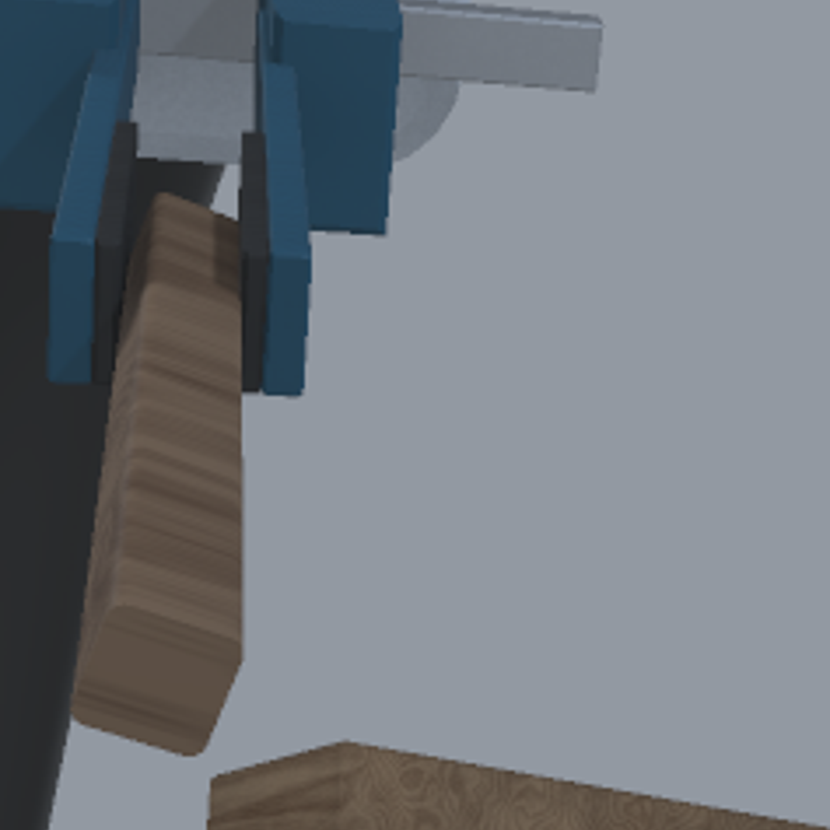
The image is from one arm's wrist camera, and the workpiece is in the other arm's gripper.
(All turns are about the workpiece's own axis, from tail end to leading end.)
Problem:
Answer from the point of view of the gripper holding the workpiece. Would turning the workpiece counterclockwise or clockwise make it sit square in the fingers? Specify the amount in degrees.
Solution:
17° clockwise

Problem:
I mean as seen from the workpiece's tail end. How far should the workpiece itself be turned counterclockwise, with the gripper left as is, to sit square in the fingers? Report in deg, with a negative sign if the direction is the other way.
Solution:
-17
